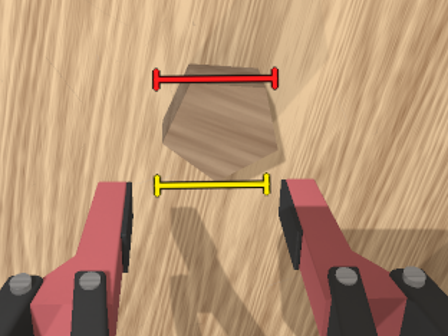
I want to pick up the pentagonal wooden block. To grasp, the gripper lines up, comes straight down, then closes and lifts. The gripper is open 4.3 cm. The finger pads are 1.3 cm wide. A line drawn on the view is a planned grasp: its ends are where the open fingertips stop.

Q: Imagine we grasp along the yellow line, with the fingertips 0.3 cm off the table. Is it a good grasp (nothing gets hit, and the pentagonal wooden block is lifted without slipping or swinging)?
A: No.
